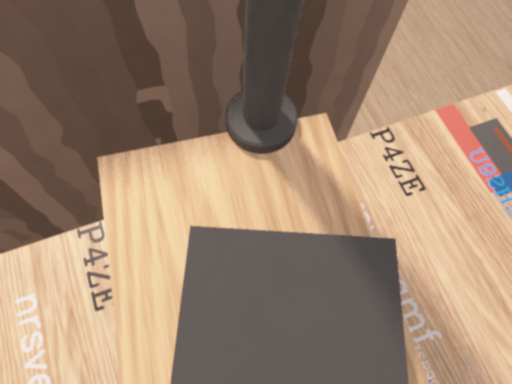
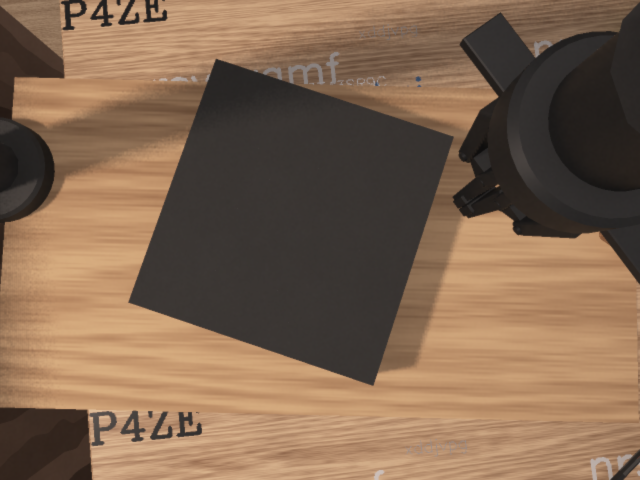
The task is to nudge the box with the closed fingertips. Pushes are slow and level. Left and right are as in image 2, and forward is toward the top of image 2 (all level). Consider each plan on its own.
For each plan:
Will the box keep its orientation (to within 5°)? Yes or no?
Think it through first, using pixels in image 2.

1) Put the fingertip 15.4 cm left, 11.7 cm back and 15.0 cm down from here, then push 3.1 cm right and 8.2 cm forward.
Center of mass: (294, 222)
Path: (242, 362) to (279, 265)
The line of the push goes through the center of mass.
That leaves almost no lever to turn it.
Answer: Yes

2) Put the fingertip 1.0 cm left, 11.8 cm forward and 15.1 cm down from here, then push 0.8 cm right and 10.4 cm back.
Center of mass: (294, 222)
Path: (408, 93) to (419, 210)
Looking along the push, its line passes 10.8 cm left of the center of mass.
Pushing on the left turns it clockwise.
Answer: No

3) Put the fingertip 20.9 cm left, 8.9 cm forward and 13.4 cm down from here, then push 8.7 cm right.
Center of mass: (294, 222)
Path: (177, 118) to (280, 118)
Looking along the push, its line passes 8.8 cm left of the center of mass.
Pushing on the left turns it clockwise.
Answer: No

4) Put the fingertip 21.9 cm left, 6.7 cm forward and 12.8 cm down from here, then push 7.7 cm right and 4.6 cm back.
Center of mass: (294, 222)
Path: (163, 142) to (254, 196)
Looking along the push, its line passes 0.1 cm left of the center of mass.
That leaves almost no lever to turn it.
Answer: Yes

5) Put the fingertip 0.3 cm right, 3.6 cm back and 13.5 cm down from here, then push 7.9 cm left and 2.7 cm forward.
Center of mass: (294, 222)
Path: (430, 267) to (335, 235)
The line of the push goes through the center of mass.
That leaves almost no lever to turn it.
Answer: Yes

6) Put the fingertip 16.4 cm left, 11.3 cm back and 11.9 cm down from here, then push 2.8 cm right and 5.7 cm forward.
Center of mass: (294, 222)
Path: (225, 363) to (260, 290)
Looking along the push, its line passes 0.1 cm right of the center of mass.
That leaves almost no lever to turn it.
Answer: Yes
